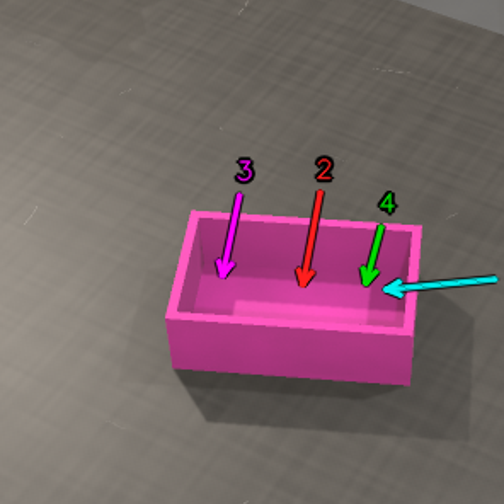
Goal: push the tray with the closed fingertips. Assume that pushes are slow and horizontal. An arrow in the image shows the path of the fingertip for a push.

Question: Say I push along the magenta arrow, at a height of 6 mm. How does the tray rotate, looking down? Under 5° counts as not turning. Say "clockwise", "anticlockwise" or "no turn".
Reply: anticlockwise
